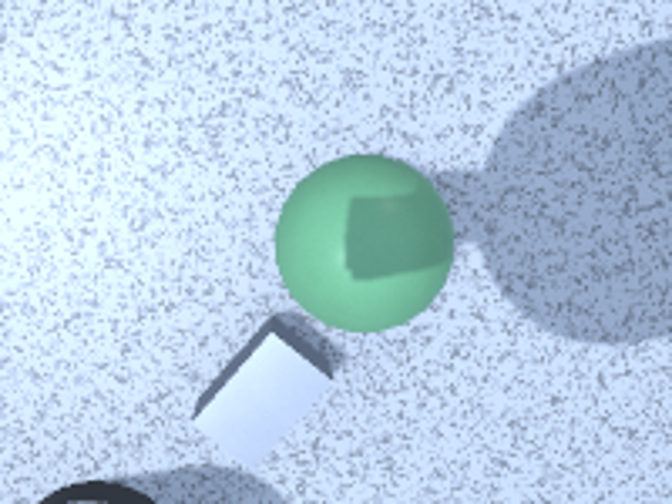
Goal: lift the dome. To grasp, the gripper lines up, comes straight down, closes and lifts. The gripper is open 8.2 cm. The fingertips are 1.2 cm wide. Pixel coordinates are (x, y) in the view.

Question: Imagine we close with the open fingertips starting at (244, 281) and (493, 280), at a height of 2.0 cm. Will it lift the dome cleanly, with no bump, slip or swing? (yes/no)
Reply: no
